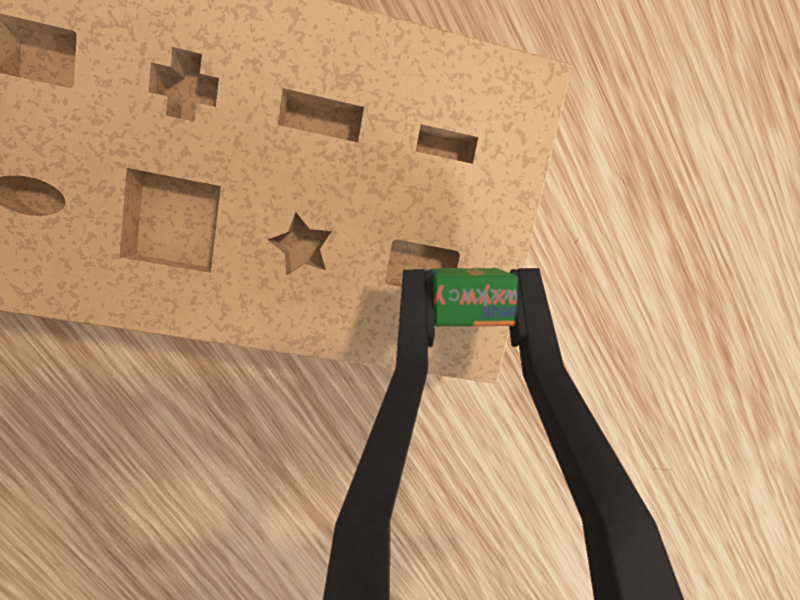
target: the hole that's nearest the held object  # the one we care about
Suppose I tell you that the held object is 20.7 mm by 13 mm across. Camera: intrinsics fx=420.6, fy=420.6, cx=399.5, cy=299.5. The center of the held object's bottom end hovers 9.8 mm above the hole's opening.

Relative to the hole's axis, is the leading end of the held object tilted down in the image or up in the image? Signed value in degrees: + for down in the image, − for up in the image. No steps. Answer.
1.0
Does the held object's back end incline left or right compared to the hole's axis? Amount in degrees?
6.5 deg left
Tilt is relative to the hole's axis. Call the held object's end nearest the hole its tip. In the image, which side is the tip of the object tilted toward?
Right
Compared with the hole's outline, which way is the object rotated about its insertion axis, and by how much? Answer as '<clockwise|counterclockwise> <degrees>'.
counterclockwise 11.4
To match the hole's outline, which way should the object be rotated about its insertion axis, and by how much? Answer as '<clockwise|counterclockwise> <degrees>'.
clockwise 11.4
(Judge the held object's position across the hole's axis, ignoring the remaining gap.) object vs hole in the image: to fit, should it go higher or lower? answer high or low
high
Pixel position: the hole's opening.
[422, 267]
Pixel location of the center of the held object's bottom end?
[463, 289]
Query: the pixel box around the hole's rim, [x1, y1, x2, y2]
[384, 238, 460, 295]
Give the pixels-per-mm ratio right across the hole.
3.1
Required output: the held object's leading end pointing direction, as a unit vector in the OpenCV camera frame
[0.01, -0.16, 0.99]
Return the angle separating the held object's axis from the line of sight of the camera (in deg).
11.5
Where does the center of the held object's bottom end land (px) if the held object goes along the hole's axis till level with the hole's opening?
[455, 284]
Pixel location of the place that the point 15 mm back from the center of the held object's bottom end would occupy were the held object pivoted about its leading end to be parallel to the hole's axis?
[478, 298]
